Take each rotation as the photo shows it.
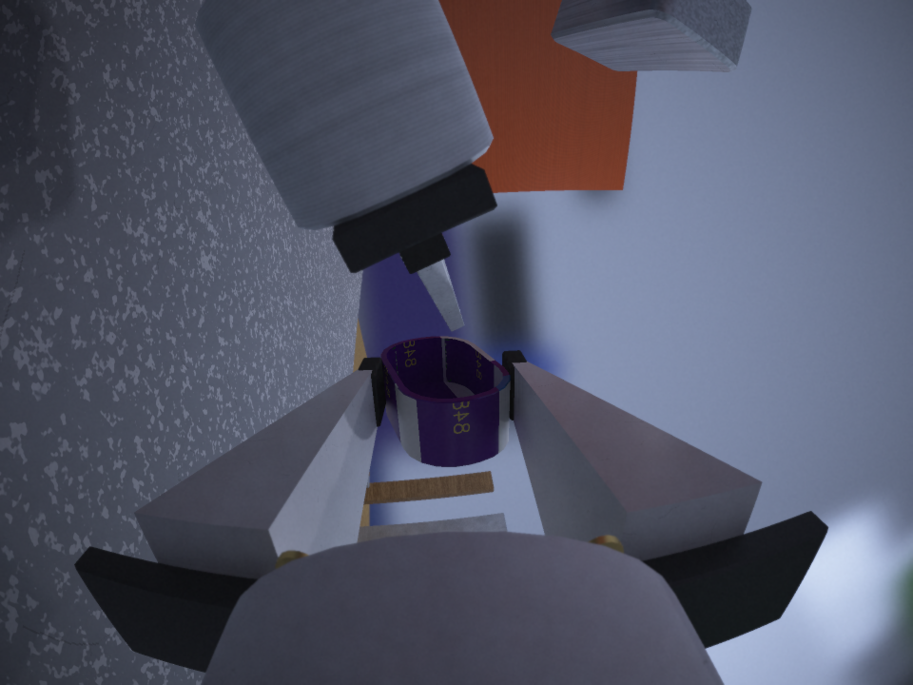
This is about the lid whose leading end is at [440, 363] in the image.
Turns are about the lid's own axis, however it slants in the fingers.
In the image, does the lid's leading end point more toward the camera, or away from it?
Toward
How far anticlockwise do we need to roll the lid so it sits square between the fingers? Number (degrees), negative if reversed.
-19
